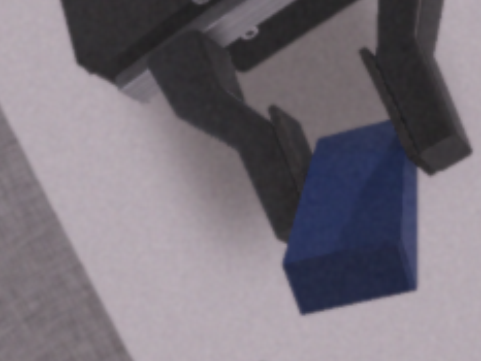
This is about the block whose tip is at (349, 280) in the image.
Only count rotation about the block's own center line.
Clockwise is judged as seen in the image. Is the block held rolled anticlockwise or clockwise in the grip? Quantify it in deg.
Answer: 16° clockwise

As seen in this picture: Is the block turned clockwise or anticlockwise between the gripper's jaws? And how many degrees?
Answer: 16° clockwise

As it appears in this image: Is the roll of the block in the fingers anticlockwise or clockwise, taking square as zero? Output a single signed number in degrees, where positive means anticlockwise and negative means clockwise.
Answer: -16

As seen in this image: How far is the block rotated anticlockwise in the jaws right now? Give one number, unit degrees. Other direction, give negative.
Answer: -16
